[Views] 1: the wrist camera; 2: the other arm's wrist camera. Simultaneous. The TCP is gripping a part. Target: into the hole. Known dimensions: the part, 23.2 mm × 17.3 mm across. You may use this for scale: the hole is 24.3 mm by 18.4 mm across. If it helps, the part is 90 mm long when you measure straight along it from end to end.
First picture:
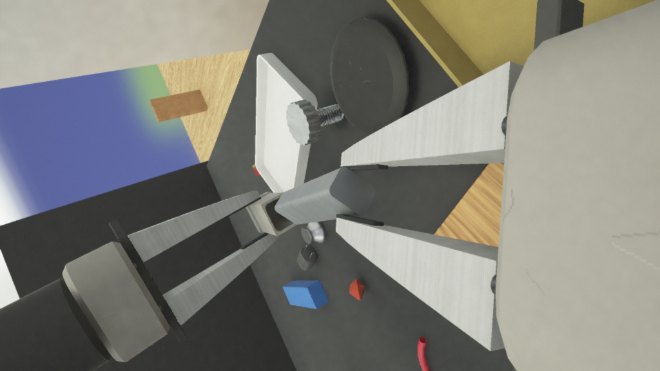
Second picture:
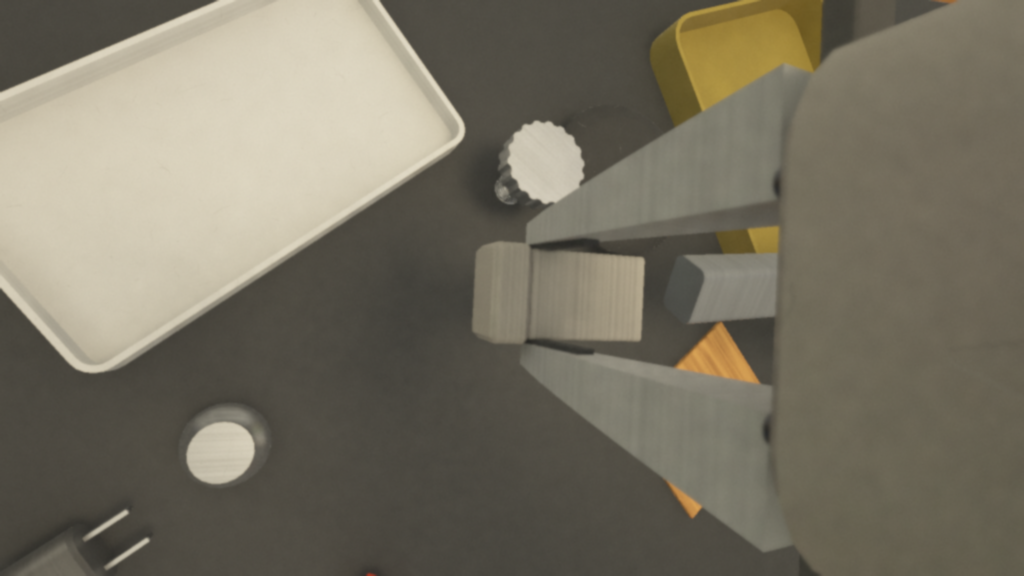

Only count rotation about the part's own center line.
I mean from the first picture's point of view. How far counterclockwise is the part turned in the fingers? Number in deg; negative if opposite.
-29.4

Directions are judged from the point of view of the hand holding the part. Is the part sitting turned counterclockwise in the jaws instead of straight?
no

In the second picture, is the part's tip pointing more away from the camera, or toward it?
toward
